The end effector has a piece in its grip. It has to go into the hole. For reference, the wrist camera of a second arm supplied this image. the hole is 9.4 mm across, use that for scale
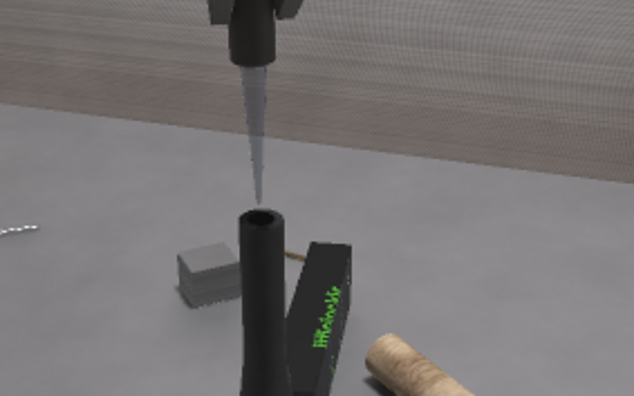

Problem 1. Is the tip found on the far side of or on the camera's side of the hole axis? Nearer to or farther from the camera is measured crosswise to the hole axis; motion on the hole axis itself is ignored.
far side
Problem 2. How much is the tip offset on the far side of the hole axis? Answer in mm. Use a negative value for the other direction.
+3
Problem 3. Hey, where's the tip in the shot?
(259, 203)
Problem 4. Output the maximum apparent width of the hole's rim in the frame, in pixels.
28 px
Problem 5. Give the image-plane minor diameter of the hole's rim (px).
13 px
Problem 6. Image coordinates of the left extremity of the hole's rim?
(247, 219)
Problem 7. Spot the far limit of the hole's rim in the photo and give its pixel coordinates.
(260, 212)
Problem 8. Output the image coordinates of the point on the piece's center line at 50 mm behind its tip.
(252, 60)
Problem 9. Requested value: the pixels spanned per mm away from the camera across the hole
1.4
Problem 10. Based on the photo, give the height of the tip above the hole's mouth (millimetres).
4 mm
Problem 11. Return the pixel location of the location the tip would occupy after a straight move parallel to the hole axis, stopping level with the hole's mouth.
(259, 214)
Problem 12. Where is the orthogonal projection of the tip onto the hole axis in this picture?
(260, 207)
